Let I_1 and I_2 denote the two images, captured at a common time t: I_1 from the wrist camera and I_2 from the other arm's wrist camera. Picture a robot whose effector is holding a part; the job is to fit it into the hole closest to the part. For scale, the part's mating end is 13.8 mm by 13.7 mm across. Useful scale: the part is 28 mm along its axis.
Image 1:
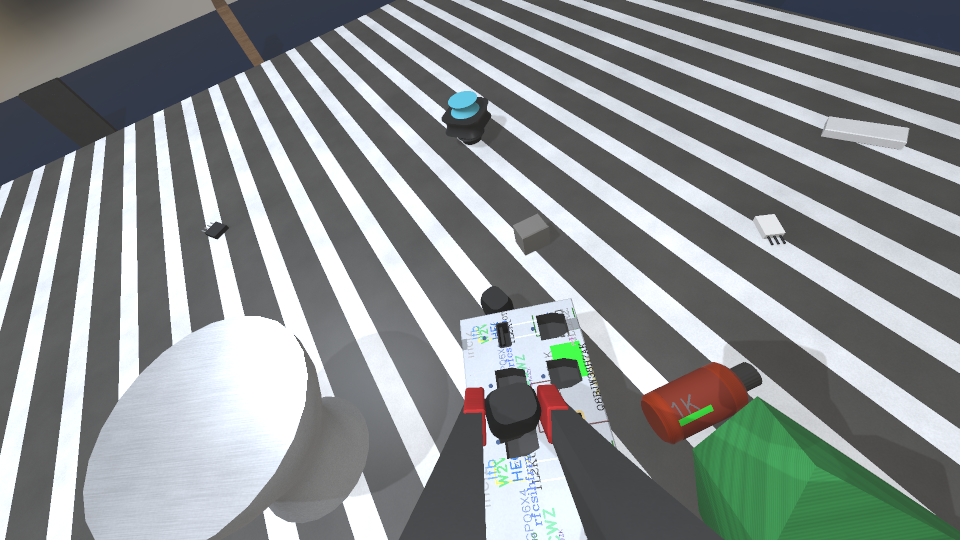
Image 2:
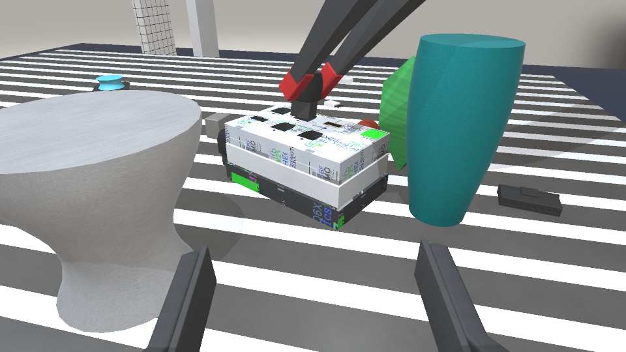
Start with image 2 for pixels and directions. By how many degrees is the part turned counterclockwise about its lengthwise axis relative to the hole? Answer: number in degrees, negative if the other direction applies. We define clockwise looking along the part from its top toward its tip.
8.9
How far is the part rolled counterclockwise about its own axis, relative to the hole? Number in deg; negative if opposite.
8.9
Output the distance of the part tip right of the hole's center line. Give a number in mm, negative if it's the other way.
-4
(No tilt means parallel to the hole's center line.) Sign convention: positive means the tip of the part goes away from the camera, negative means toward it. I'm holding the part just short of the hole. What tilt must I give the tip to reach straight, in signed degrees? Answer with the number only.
5.1
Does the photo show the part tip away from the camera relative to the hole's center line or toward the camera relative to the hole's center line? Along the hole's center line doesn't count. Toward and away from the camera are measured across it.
away
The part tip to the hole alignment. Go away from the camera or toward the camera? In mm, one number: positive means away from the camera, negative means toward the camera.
-1
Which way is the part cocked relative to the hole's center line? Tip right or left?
left
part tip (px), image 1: (511, 421)
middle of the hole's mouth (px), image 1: (520, 438)
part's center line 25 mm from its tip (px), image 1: (512, 405)
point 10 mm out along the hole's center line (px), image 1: (518, 433)
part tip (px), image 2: (304, 116)
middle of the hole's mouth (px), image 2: (311, 134)
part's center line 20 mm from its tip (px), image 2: (308, 85)
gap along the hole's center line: 13 mm
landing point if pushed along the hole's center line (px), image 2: (304, 134)
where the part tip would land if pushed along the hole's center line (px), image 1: (515, 428)
